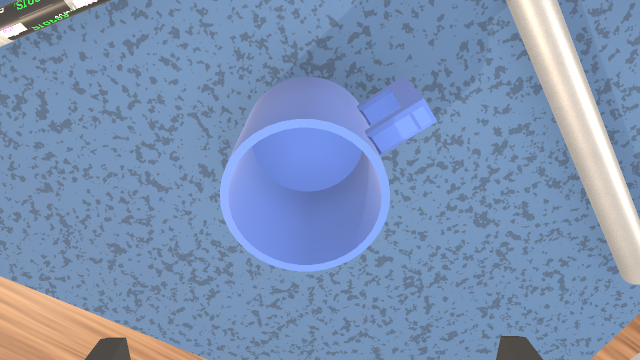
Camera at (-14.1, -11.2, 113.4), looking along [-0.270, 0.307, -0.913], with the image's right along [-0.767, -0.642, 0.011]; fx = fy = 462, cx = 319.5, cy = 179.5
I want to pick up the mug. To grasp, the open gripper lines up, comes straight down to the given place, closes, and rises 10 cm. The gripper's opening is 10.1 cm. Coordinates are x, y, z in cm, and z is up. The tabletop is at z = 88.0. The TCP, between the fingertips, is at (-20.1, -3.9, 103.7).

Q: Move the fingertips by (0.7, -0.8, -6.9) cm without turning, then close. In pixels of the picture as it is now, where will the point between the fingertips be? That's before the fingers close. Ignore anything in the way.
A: (312, 200)

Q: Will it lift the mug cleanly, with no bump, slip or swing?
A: No.

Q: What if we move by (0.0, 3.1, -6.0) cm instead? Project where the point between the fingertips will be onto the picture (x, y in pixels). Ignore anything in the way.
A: (266, 285)
